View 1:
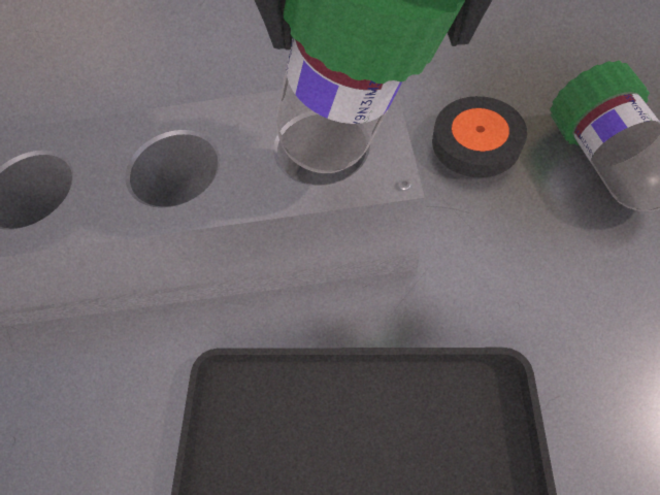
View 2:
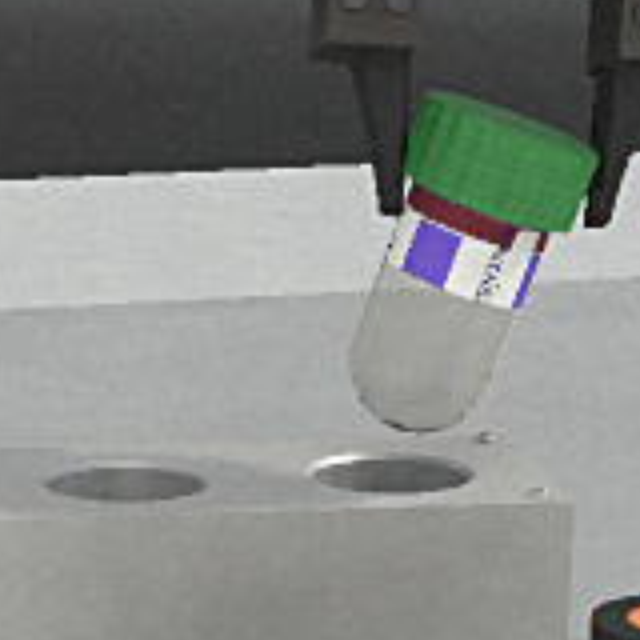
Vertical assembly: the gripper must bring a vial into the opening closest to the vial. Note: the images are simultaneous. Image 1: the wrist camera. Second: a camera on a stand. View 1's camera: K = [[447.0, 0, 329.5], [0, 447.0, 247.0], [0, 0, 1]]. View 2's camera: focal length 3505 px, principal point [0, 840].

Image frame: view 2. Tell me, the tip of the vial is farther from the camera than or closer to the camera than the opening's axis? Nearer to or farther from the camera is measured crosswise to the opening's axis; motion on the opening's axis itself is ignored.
Closer

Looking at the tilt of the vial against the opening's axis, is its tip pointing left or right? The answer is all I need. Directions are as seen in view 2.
Left

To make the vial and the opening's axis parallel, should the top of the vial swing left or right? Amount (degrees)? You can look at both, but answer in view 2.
19 degrees left

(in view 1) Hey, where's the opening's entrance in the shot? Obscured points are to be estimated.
[321, 145]

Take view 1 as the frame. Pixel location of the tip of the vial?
[315, 153]

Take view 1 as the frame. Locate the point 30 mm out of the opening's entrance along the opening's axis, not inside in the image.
[310, 76]

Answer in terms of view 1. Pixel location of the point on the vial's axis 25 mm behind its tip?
[336, 94]

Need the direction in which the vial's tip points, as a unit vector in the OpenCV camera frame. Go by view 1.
[-0.25, 0.43, 0.87]

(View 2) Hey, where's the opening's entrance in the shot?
[389, 472]

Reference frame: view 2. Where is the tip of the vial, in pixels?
[395, 426]

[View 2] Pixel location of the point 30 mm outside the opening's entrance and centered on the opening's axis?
[394, 322]

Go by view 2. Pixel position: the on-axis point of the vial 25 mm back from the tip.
[443, 304]

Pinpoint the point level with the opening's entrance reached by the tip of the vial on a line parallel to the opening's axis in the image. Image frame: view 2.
[393, 489]

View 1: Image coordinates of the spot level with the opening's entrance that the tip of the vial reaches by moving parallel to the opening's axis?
[319, 177]
